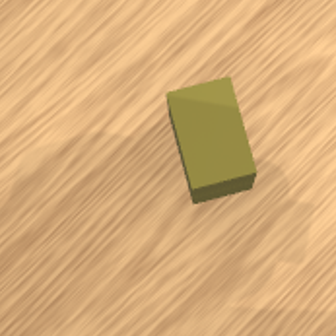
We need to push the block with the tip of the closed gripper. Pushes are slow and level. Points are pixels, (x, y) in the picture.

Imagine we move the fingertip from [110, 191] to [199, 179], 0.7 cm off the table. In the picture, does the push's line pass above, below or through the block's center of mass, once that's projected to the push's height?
Below it

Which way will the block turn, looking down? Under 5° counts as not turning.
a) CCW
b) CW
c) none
a
